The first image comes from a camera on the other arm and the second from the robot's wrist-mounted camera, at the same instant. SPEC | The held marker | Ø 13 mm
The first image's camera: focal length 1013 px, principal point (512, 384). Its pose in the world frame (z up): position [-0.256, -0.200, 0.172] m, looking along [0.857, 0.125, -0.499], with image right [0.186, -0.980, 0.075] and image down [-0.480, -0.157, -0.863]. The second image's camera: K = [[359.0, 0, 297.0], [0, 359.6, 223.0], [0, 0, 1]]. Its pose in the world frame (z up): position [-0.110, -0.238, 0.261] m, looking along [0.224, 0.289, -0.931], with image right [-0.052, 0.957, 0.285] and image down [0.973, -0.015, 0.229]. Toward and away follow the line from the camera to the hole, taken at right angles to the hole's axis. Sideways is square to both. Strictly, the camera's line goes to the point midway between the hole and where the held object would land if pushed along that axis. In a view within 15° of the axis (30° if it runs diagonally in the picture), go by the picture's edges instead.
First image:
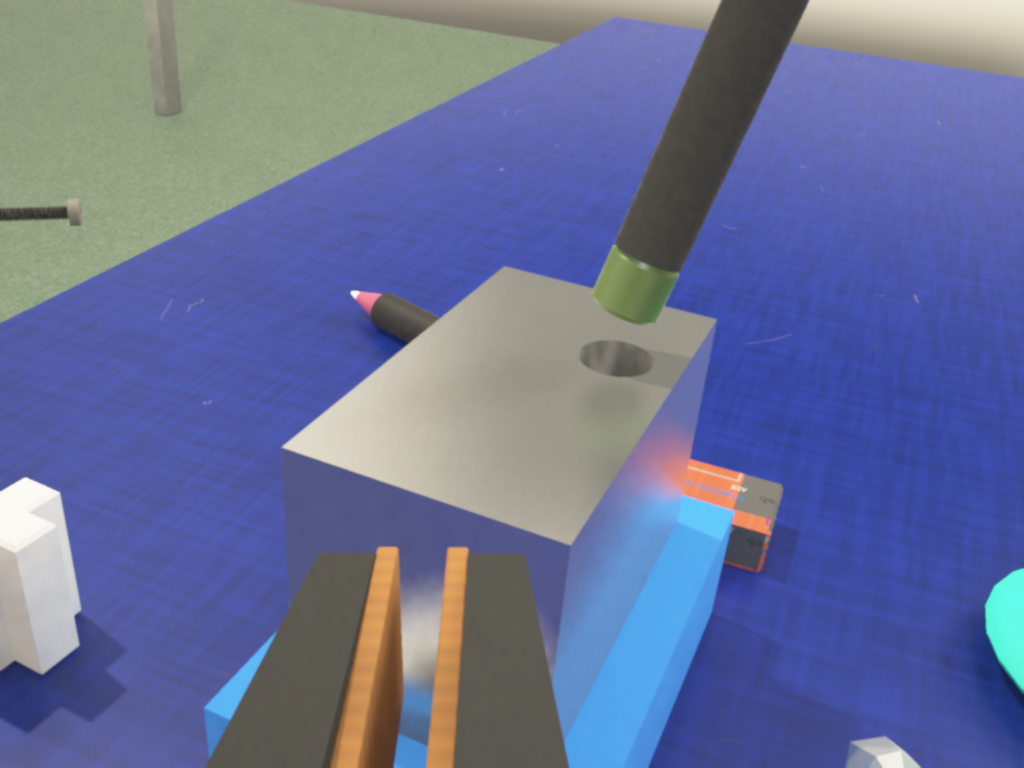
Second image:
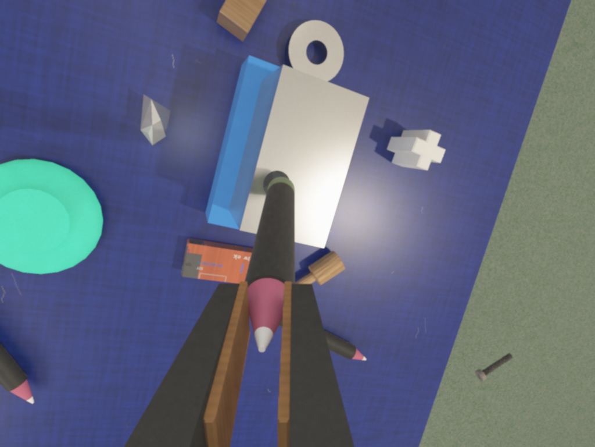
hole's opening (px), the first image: (616, 358)
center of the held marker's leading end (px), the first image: (622, 310)
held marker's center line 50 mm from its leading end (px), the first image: (745, 42)
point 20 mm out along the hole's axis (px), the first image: (630, 259)
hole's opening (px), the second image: (276, 184)
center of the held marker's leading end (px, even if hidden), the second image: (281, 189)
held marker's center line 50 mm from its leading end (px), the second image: (276, 229)
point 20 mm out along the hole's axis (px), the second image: (287, 190)
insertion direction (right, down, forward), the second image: [-0.29, -0.23, 0.93]
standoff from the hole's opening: 9 mm
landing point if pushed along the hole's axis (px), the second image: (276, 186)
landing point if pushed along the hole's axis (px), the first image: (616, 355)
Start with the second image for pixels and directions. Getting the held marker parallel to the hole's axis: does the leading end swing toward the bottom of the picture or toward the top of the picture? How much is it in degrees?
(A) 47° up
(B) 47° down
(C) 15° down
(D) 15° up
C
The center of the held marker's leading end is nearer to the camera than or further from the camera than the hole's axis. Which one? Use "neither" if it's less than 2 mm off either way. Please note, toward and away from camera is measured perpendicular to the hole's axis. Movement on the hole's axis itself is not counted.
neither
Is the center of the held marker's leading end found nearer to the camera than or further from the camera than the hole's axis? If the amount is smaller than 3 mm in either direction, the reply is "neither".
neither
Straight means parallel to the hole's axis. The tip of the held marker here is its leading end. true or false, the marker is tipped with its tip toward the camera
false
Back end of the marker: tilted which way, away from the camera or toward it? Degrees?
Toward the camera, 10°
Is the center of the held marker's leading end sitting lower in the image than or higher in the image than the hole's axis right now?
lower
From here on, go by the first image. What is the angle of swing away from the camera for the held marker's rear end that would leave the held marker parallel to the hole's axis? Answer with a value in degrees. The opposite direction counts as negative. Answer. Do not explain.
-9
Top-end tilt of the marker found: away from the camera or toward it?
The top end is tilted 9° away from the camera.
